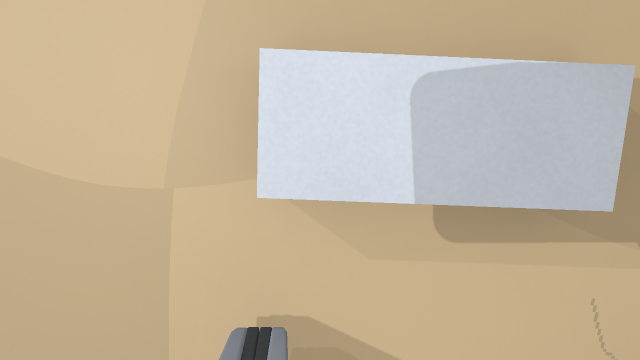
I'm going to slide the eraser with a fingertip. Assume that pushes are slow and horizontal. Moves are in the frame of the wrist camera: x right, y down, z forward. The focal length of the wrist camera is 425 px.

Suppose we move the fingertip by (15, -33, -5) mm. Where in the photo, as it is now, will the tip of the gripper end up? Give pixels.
(344, 153)

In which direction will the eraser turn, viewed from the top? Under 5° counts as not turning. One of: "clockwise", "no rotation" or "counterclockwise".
clockwise
